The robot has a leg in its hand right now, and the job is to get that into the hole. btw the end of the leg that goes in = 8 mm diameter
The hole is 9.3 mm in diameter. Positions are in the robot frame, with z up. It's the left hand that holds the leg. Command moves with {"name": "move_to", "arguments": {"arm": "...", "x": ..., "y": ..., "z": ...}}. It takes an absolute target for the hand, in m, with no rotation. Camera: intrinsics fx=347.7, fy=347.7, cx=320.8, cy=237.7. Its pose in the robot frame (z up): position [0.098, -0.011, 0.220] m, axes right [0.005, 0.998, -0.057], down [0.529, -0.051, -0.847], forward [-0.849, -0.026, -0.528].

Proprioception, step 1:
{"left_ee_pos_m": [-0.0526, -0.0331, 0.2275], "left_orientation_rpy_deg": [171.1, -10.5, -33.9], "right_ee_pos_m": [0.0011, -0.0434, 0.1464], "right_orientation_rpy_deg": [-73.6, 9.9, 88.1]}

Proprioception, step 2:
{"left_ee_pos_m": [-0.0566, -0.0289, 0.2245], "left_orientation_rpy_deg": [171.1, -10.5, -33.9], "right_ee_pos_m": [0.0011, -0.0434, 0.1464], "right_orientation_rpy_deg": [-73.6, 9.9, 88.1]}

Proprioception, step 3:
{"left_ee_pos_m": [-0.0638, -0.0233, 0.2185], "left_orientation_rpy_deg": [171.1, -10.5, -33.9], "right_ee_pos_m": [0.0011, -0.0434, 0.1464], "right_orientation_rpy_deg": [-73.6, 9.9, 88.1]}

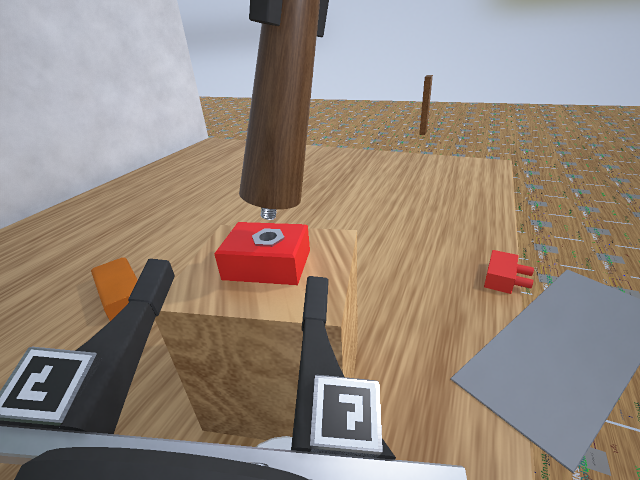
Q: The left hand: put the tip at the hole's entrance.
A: {"name": "move_to", "arguments": {"arm": "left", "x": -0.0640, "y": -0.0250, "z": 0.2068}}
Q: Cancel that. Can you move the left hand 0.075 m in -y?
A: {"name": "move_to", "arguments": {"arm": "left", "x": -0.0638, "y": -0.0983, "z": 0.2185}}
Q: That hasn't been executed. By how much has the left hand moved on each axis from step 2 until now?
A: [-0.0072, 0.0056, -0.0060]
